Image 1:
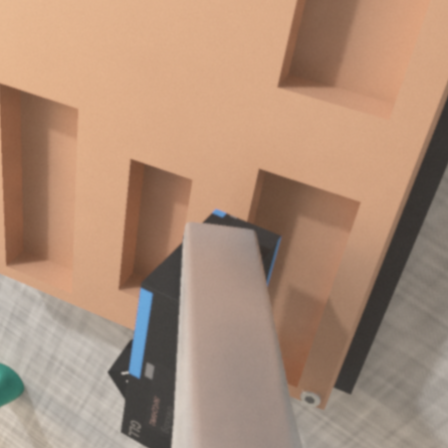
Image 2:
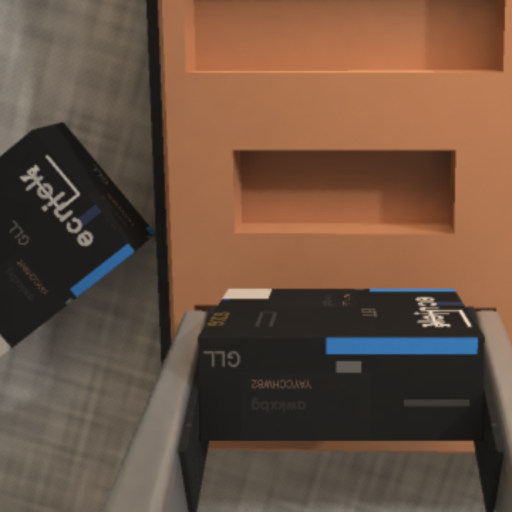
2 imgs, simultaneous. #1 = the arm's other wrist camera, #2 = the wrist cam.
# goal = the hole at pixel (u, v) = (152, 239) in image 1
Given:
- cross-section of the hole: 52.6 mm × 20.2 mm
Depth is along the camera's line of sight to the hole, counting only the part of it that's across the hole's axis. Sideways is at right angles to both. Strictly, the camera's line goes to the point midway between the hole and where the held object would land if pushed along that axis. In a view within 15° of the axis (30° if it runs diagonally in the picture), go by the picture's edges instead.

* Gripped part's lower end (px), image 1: (230, 294)
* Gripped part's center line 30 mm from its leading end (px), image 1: (181, 359)
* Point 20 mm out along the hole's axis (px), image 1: (121, 276)
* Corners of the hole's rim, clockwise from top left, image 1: (130, 158), (192, 179), (171, 311), (118, 290)
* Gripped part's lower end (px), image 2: (341, 330)
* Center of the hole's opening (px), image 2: (343, 192)
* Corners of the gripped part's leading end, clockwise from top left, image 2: (228, 288), (454, 288), (453, 371), (229, 371)
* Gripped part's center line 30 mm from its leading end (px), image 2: (341, 373)
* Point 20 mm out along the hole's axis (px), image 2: (340, 209)
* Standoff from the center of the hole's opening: 10.2 mm
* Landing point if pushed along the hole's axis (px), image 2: (342, 315)
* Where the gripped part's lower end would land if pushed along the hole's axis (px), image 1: (242, 274)
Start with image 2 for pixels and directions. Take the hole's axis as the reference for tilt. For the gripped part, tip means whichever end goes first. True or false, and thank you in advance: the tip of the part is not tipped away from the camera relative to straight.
False
